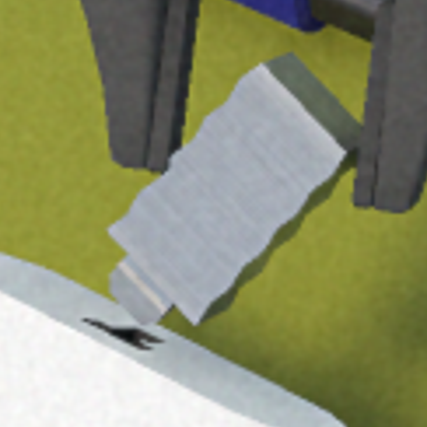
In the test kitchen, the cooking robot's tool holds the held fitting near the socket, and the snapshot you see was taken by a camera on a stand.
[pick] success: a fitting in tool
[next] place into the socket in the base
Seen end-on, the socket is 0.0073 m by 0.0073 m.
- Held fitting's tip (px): (136, 304)
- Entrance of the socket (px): (131, 334)
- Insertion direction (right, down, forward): [-0.37, 0.93, 0.00]
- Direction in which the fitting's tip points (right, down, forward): [-0.65, 0.71, 0.27]
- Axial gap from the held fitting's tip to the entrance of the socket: 3 mm
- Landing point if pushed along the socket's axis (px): (124, 334)
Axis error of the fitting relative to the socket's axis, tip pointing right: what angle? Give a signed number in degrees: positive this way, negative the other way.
-18.2
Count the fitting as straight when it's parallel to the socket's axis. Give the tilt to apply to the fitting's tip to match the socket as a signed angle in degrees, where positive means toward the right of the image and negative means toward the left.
+18.2°
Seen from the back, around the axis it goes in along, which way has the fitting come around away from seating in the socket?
Counterclockwise
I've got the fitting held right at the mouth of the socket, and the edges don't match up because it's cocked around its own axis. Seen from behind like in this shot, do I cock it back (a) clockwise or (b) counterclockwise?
a
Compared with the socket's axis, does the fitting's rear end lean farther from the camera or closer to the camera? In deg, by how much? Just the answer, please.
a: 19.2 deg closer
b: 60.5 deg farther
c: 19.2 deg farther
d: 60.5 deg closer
a
